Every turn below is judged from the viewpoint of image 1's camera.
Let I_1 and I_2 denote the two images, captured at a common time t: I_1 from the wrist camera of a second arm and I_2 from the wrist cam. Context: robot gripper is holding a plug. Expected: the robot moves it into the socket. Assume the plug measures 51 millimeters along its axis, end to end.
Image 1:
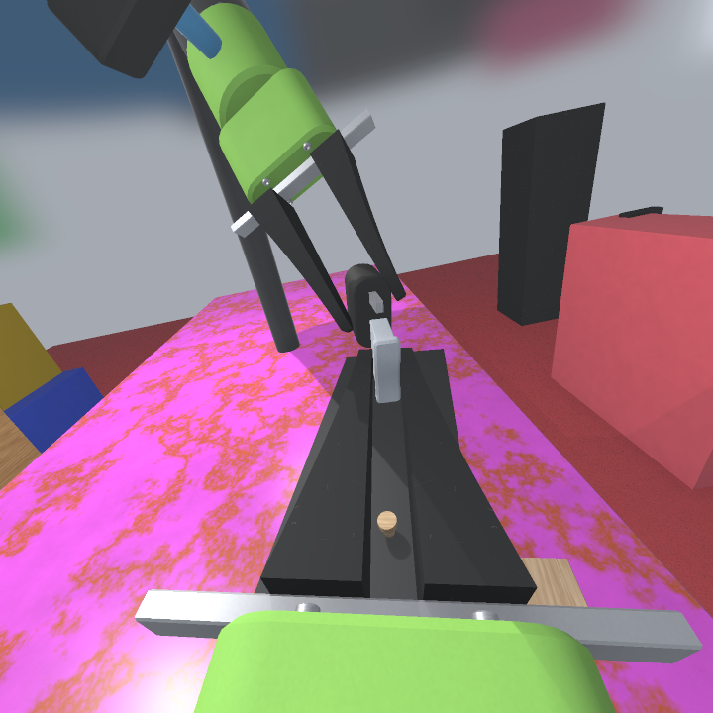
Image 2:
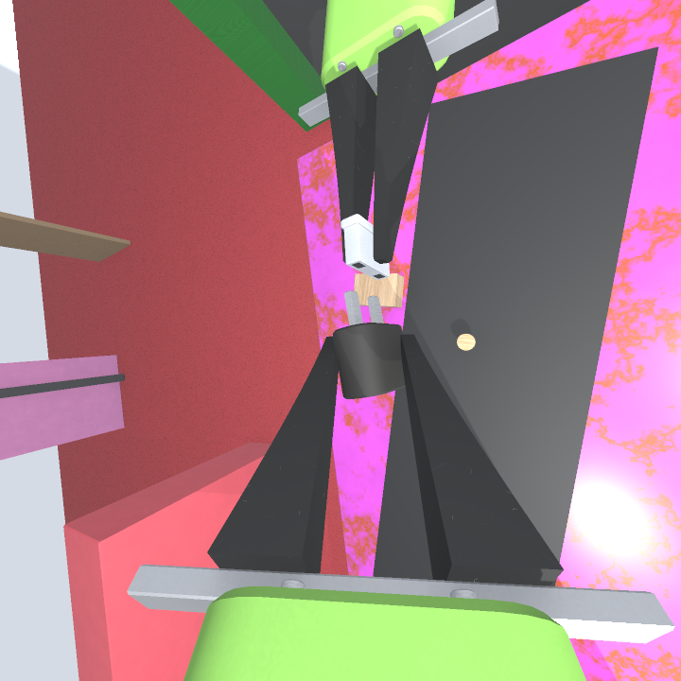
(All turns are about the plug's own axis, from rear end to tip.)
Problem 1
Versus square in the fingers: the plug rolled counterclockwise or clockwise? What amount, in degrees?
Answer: 31.0° clockwise
